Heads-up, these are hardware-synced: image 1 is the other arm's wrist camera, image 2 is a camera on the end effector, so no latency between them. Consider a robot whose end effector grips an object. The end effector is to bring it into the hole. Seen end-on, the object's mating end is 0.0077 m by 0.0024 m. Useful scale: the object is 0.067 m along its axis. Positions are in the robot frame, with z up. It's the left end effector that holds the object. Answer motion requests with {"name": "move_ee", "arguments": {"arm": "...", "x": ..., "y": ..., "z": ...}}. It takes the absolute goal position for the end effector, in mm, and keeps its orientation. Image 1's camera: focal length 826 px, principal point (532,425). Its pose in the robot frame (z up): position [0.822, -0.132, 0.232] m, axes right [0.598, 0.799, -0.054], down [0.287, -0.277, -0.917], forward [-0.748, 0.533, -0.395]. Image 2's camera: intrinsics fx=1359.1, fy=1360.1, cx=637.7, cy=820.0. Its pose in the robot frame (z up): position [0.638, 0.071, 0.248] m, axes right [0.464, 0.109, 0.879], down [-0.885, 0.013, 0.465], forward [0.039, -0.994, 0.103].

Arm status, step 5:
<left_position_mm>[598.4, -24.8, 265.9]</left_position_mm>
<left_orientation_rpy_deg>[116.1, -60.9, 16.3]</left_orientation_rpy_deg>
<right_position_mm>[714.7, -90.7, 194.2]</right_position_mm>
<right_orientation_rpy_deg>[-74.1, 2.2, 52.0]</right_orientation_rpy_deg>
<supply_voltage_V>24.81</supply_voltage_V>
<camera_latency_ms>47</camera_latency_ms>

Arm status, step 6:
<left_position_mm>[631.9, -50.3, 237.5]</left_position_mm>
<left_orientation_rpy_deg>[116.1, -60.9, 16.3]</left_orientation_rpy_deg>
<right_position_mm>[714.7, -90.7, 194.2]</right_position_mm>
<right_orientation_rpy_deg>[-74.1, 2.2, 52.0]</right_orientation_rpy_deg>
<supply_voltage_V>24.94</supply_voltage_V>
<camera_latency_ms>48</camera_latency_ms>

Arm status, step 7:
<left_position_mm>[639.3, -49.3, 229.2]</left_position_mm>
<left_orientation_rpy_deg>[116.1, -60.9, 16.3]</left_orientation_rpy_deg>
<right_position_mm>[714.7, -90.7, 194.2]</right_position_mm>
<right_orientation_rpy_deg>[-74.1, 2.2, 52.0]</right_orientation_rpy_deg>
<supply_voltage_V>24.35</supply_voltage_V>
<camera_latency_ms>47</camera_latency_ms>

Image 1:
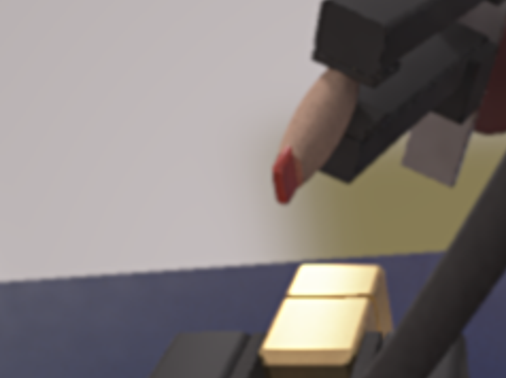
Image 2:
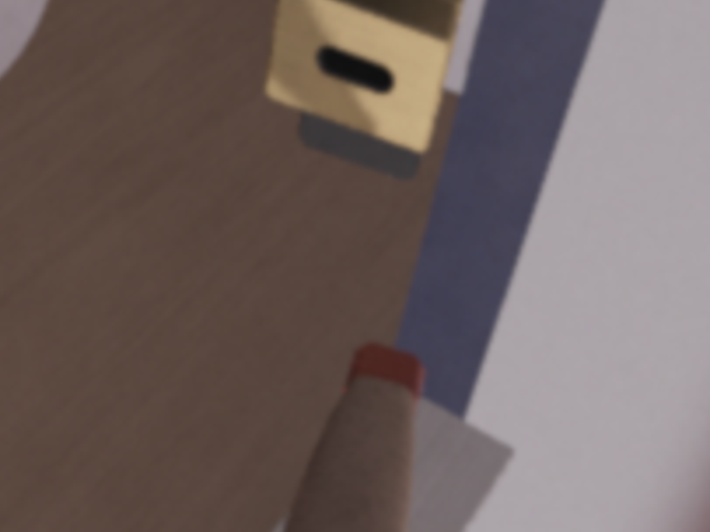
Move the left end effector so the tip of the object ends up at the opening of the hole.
{"name": "move_ee", "arguments": {"arm": "left", "x": 665.0, "y": -50.6, "z": 211.3}}
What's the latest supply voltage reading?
24.35 V
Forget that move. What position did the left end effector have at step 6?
[631.9, -50.3, 237.5]
